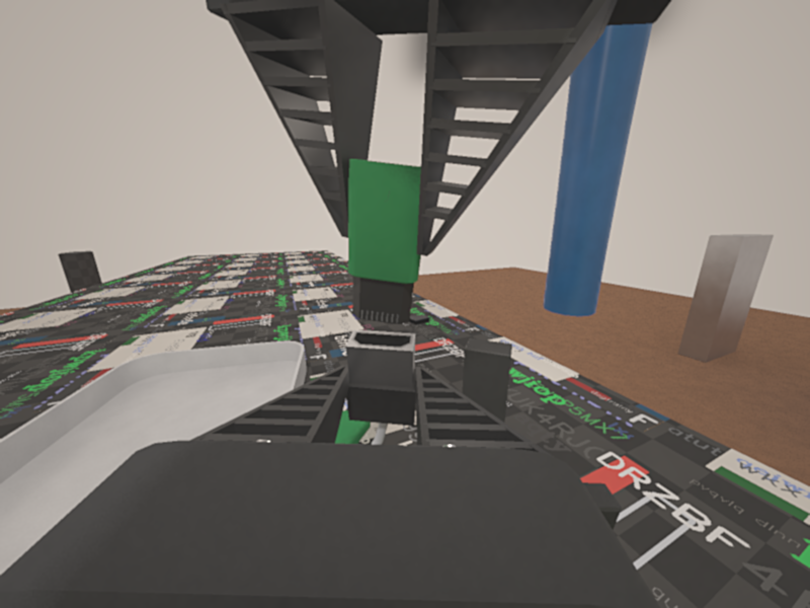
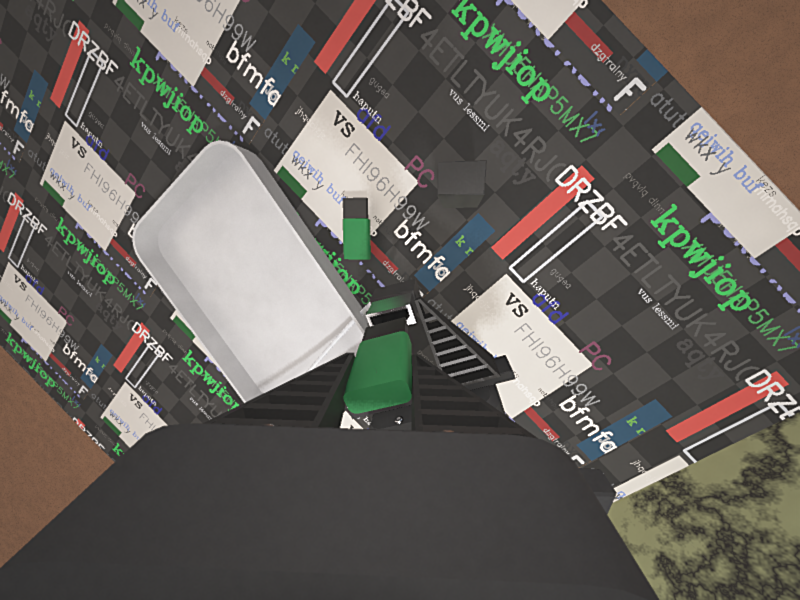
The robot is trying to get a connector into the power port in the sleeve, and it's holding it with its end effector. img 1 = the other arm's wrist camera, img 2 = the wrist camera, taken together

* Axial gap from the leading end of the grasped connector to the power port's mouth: 10 mm
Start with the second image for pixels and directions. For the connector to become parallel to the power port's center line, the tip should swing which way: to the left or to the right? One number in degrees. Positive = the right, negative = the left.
4
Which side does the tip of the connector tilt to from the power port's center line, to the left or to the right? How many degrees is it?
Left, 4°
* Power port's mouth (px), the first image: (381, 339)
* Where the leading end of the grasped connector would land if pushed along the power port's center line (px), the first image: (381, 340)
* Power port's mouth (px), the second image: (390, 318)
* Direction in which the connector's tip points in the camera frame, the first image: [-0.10, 0.88, 0.46]
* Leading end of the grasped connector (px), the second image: (387, 328)
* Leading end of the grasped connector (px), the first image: (381, 317)
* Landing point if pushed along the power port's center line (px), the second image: (390, 319)
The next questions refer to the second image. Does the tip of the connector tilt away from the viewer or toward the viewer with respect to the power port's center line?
Away
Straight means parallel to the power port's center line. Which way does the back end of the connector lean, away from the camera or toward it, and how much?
Toward the camera, 3 degrees.
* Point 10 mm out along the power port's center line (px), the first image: (381, 317)
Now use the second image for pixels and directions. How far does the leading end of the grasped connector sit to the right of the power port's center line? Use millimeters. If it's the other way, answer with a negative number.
0
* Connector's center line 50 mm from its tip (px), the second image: (377, 396)
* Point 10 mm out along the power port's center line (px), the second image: (387, 327)
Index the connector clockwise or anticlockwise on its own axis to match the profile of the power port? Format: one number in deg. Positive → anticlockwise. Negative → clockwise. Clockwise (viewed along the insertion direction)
0
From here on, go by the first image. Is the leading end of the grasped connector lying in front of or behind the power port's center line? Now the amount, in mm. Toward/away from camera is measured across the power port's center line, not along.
0 mm
